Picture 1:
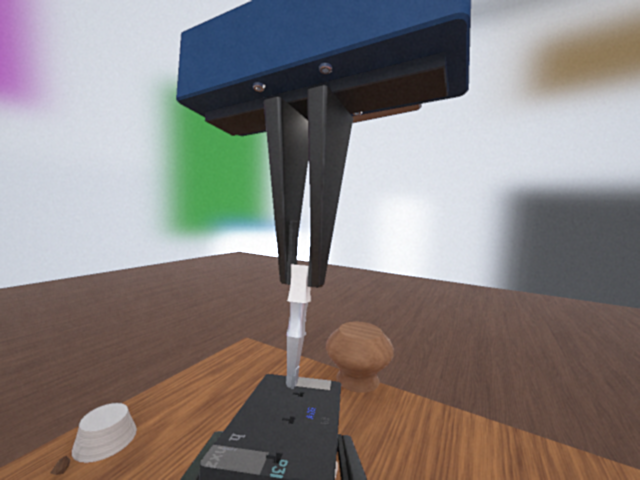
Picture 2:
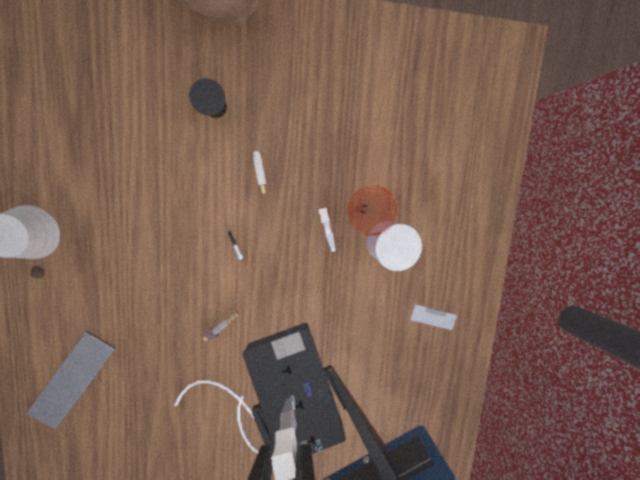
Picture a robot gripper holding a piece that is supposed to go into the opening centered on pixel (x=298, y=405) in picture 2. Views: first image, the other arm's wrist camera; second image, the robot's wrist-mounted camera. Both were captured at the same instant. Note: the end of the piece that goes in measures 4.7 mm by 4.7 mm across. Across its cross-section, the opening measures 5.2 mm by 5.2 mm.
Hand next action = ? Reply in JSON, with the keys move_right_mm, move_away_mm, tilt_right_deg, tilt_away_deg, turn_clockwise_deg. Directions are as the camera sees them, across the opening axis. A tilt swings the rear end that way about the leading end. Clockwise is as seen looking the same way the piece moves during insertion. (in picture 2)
{"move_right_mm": 5.5, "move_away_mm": 8.7, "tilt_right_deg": 0, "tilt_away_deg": 2, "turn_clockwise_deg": -7}
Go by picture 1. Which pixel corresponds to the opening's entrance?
[288, 419]
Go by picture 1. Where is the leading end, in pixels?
[291, 387]
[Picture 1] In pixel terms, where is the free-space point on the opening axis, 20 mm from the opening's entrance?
[291, 370]
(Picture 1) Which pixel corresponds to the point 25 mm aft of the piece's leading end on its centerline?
[296, 331]
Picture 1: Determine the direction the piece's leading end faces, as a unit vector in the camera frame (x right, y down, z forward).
[-0.09, 0.99, -0.10]
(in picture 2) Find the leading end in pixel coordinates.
[290, 398]
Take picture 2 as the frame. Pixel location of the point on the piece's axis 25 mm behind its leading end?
[288, 422]
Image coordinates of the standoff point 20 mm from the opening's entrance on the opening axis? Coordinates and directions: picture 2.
[298, 425]
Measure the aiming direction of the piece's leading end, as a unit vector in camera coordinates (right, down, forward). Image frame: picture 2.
[-0.06, 0.06, 1.00]
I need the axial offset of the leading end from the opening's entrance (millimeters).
9
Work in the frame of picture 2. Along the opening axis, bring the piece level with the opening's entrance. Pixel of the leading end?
[291, 391]
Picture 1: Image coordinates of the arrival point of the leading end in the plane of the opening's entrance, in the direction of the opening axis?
[289, 406]
